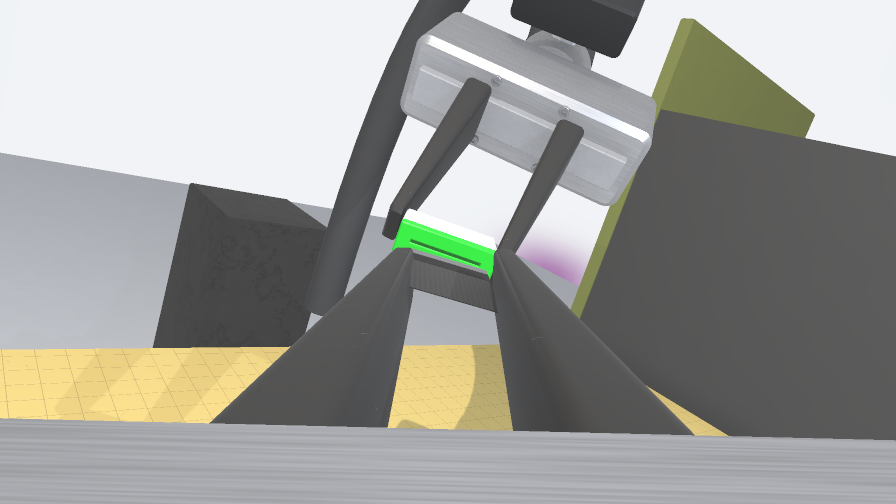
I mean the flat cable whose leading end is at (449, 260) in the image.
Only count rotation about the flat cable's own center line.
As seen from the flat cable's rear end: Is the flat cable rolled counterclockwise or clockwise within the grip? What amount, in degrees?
clockwise, 17°

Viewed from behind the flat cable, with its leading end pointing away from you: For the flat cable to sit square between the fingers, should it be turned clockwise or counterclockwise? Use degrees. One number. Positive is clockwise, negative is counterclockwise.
-17

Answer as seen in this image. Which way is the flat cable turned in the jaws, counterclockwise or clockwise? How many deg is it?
clockwise, 17°

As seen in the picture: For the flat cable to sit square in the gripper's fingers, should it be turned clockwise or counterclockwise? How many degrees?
counterclockwise, 17°
